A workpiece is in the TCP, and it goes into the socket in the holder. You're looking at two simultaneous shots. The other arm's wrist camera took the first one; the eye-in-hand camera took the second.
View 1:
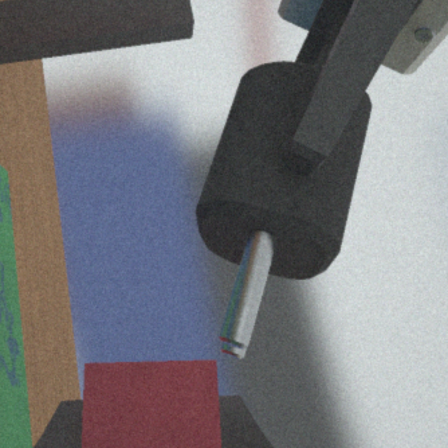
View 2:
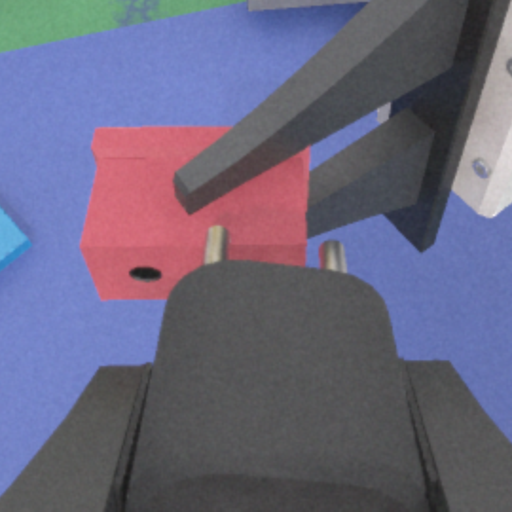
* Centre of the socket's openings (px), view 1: (150, 362)
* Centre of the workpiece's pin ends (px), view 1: (231, 351)
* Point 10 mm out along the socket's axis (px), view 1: (150, 308)
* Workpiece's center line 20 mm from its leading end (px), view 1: (263, 238)
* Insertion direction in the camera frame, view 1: [0.02, 0.94, -0.34]
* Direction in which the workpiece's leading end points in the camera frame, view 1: [-0.33, 0.88, -0.33]
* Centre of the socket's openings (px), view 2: (198, 273)
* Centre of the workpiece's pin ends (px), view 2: (275, 241)
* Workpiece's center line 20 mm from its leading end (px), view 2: (275, 335)
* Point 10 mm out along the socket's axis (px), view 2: (194, 328)
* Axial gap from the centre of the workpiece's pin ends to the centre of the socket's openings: 1.3 mm
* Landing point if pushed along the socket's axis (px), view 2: (275, 234)
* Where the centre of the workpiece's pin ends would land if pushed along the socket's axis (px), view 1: (232, 359)
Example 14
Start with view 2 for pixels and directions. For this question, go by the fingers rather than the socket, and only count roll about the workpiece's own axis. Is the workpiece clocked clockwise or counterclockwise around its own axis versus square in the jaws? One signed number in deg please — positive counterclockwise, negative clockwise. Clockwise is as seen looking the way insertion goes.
-9.2
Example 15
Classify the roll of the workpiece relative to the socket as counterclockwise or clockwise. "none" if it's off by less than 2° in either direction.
Clockwise
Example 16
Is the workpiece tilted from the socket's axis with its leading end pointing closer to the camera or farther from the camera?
Farther
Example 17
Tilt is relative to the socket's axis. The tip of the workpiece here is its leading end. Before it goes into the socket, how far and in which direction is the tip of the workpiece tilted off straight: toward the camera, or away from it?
20.5° away from the camera
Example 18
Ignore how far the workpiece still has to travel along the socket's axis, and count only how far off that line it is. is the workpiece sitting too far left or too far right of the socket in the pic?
too far right
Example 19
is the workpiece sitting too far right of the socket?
yes
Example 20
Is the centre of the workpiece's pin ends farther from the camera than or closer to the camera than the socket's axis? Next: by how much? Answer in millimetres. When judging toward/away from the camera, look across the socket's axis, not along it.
14.0 mm closer
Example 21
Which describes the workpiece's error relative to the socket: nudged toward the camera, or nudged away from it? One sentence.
It's nudged toward the camera.
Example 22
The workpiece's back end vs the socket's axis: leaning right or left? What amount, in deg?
1.5° left
